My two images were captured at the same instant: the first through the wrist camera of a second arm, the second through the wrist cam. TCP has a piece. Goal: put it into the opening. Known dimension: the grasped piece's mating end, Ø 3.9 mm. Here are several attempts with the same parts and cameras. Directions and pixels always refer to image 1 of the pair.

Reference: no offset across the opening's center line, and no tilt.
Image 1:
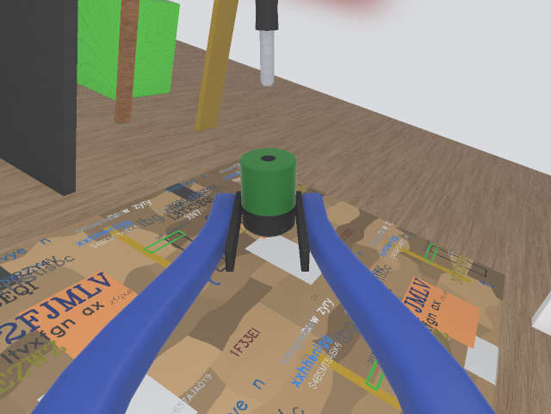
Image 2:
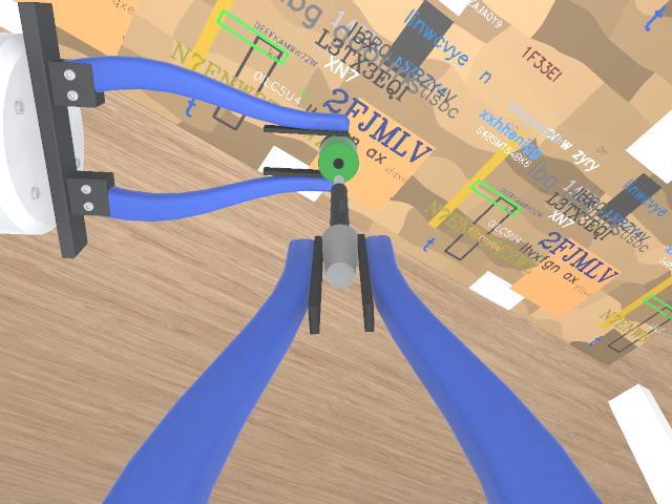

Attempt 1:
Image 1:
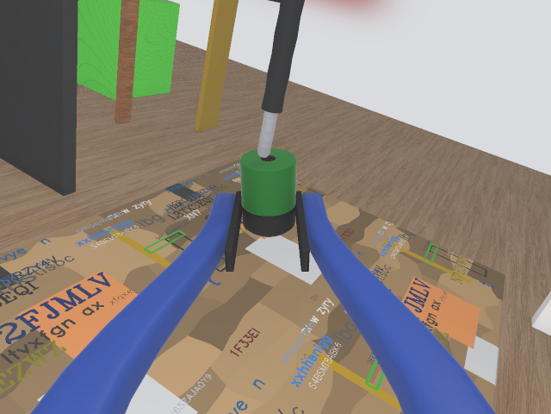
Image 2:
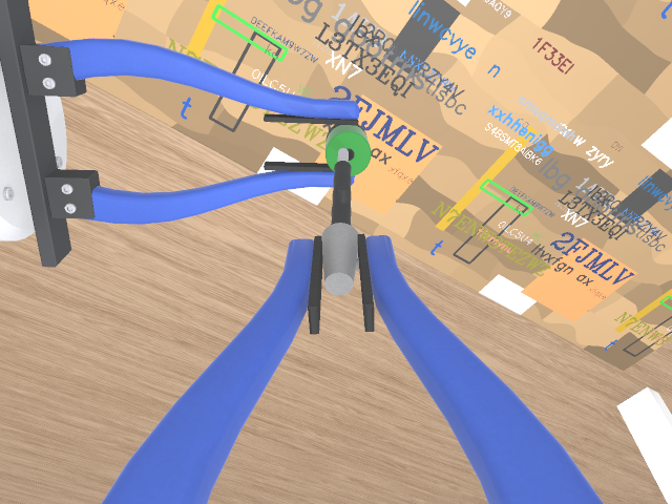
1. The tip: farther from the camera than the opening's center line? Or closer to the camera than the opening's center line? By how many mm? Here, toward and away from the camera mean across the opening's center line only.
closer, 2.0 mm
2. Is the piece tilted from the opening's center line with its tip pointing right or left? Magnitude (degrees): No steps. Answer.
left, 11 degrees
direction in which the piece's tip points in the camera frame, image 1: [-0.19, 0.84, 0.50]
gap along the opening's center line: 1.7 mm

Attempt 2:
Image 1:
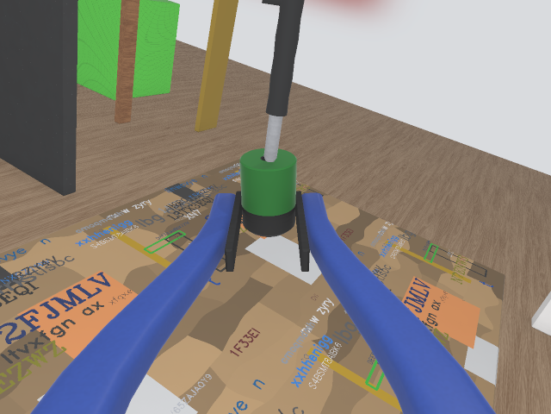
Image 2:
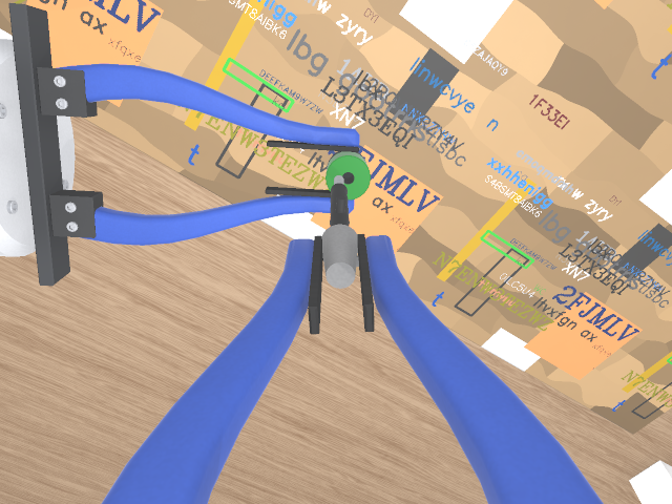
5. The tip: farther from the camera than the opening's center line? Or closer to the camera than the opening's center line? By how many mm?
closer, 3.6 mm
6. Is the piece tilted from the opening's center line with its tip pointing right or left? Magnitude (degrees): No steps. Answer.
left, 8 degrees
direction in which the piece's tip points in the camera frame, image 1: [-0.14, 0.87, 0.47]
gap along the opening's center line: 0.8 mm
